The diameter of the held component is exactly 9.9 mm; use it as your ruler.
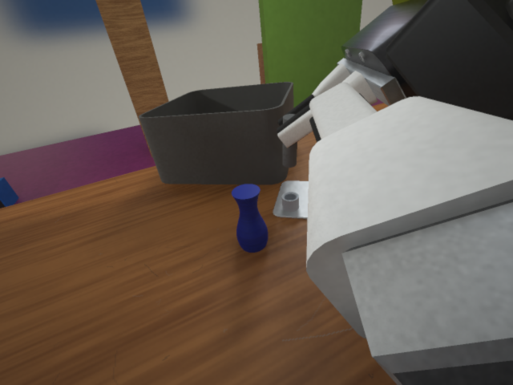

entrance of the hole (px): (290, 196)
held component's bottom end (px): (289, 163)
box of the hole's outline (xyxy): [284, 193, 296, 199]
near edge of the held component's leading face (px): (289, 167)
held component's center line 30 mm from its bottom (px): (290, 124)
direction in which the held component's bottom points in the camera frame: [0.07, 0.78, 0.62]
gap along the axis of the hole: 38.9 mm
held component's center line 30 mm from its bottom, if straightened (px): (287, 122)
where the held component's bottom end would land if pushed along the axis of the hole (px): (291, 207)
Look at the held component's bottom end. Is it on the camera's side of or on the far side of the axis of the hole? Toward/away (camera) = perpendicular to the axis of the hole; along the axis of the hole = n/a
camera's side
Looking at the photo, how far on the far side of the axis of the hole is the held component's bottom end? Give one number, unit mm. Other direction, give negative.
-16.7
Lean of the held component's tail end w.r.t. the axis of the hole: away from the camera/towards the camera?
towards
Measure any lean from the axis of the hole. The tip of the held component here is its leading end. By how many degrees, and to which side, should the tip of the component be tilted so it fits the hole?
3° to the right
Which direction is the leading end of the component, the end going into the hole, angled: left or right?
left
